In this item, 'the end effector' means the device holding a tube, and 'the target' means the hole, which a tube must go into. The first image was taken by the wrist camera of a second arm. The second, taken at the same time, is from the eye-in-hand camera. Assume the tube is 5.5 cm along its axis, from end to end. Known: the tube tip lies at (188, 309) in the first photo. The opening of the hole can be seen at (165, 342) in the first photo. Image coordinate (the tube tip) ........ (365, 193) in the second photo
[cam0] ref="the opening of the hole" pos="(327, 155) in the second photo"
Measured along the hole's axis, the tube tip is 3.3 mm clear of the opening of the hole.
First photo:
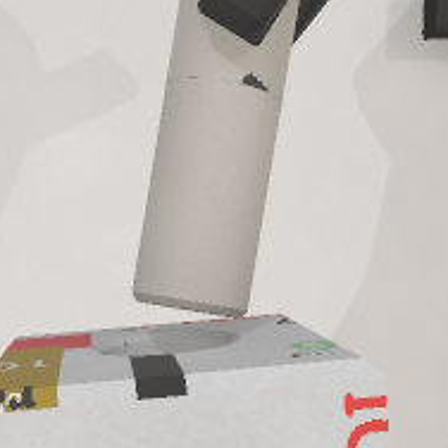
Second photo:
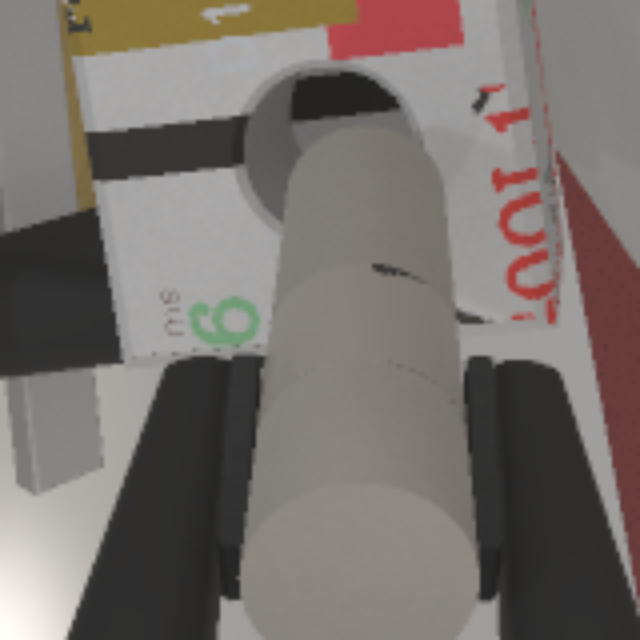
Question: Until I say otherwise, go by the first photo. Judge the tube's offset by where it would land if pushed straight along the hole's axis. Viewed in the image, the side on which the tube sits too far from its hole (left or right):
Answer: Right

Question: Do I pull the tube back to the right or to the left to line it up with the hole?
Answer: left
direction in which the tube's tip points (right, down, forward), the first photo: [-0.16, 0.99, 0.01]
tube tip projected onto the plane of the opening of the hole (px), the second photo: (370, 186)

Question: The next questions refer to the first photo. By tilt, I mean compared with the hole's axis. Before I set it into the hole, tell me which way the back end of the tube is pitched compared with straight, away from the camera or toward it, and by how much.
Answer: Away from the camera by 7°

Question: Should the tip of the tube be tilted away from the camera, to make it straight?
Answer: Yes
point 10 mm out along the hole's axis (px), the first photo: (159, 261)

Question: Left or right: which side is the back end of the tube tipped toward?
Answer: Right
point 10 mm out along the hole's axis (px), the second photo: (308, 176)
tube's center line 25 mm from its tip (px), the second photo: (363, 331)

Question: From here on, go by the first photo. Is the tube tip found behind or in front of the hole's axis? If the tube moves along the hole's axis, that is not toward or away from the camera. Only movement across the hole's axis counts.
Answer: behind

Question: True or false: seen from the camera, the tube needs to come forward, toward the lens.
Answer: True
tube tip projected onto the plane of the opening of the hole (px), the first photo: (190, 335)

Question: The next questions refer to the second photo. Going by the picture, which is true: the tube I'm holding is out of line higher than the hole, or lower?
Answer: lower

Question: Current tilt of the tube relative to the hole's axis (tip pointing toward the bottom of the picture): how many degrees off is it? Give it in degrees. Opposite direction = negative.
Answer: -13
